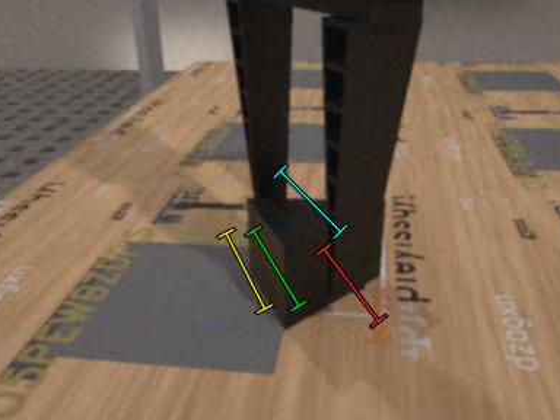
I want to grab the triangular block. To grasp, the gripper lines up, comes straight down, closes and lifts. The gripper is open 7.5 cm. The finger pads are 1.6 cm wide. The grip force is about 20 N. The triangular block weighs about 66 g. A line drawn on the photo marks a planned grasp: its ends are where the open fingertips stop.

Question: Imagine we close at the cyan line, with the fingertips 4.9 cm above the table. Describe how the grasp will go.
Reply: The fingers miss it, and close on air.
